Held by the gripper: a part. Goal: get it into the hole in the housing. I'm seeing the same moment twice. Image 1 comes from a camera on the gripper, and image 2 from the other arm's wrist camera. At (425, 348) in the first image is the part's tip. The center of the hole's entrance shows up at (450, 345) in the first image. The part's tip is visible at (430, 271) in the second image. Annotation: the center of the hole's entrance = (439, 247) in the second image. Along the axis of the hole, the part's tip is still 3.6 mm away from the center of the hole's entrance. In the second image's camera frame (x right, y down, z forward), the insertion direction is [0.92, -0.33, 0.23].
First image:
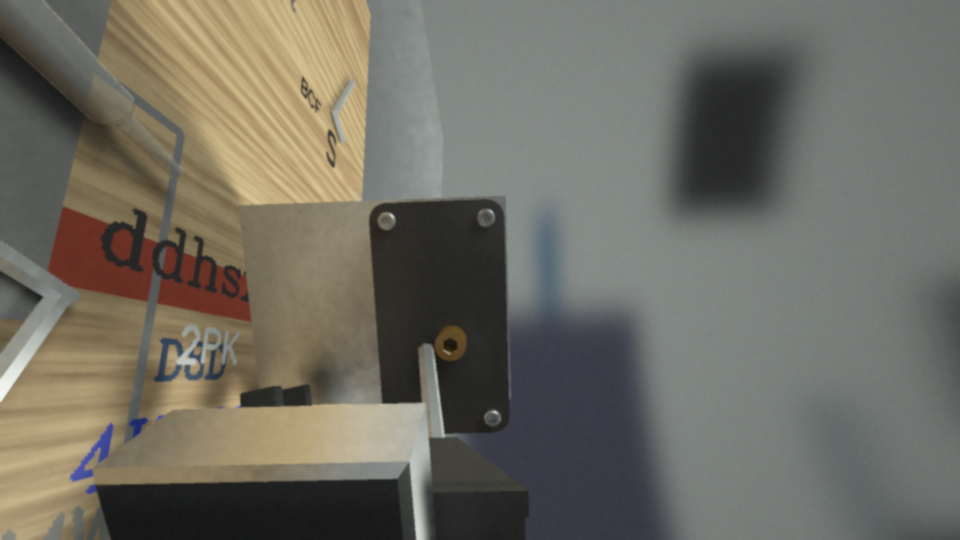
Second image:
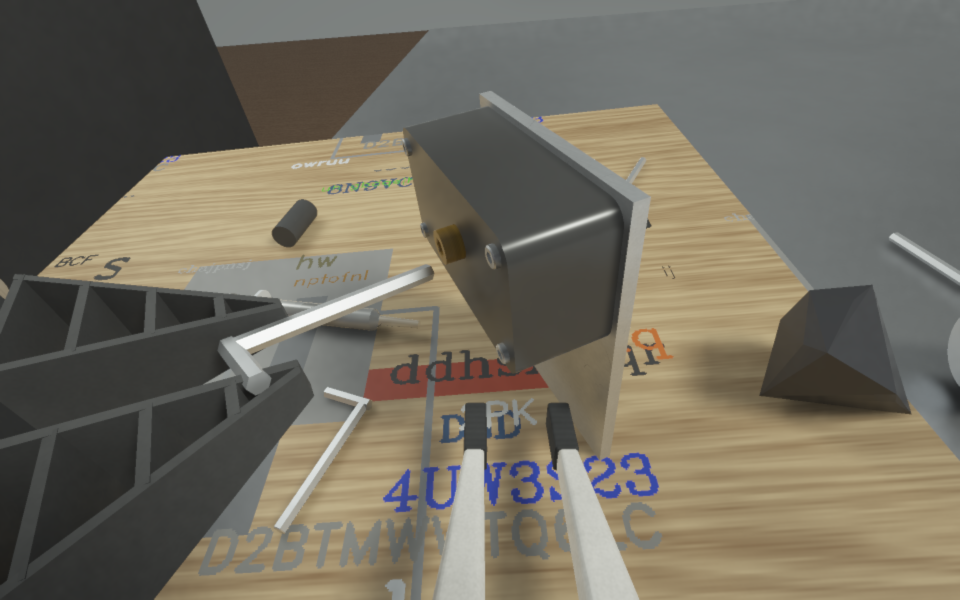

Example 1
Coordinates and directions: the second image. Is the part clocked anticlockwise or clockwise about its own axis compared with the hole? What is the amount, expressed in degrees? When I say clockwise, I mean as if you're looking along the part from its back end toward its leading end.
anticlockwise, 14 degrees
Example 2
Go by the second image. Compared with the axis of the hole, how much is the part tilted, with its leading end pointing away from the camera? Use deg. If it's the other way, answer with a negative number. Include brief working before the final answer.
If it were straight, the part would be seen about 81° from end-on
It's seen about 60° from end-on
Its back end leans 81 - 60 = 21° nearer to the camera, so its leading end points further from the camera
Answer: 21
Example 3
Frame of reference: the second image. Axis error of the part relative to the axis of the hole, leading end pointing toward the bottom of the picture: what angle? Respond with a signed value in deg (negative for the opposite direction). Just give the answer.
-2
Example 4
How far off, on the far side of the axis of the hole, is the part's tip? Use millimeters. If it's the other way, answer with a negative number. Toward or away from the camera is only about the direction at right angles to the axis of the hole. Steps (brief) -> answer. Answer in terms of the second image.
The second image: leading end at (430, 271), hole at (439, 247)
The first image: leading end at (425, 348), hole at (450, 345)
Let g be the gap along the axis, d the offset away from the second image's camera, and s the offset downward in the second image
s ≈ 5.0 mm
In the second image it looks 4.4 mm out along the axis: 0.98 g + 0.19 d = 4.4
In the first image it looks -6.5 mm across the axis (right is positive): -0.8 d - 0.6 s = -6.5
Solving: g = 3.6 mm, d = 4.4 mm
Answer: 4.4
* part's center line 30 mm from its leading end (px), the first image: (434, 430)
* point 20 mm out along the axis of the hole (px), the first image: (443, 372)
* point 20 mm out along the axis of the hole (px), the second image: (363, 272)
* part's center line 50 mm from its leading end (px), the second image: (233, 349)
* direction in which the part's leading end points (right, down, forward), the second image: [0.75, -0.35, 0.55]
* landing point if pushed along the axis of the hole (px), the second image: (443, 267)
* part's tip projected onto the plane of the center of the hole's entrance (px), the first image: (427, 344)
